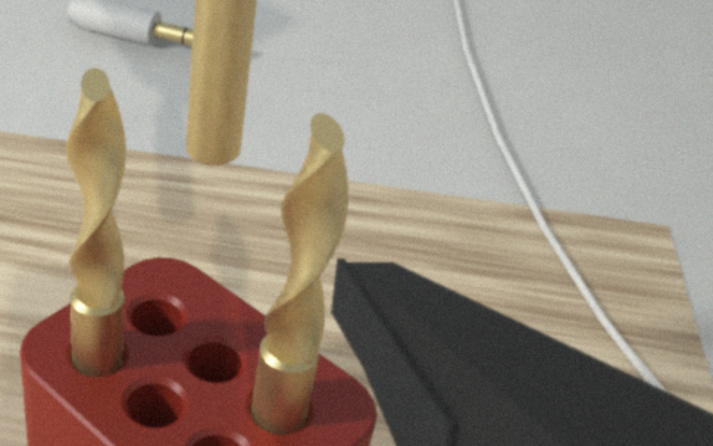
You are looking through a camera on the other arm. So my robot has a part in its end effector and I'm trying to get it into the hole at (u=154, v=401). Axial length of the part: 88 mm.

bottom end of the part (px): (212, 152)
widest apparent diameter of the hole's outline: 57 px
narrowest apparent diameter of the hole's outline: 44 px
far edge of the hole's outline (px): (156, 380)
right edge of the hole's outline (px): (183, 404)
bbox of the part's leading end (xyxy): [191, 140, 234, 165]
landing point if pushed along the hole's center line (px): (200, 296)
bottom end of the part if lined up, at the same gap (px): (162, 254)

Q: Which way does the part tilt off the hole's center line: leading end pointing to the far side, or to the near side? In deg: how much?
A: 0 deg

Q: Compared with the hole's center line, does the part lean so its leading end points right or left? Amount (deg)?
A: 0 deg

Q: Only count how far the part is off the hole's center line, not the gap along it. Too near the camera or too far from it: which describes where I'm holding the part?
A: Too far from it.

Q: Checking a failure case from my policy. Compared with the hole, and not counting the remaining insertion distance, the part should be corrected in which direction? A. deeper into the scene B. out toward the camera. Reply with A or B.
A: B
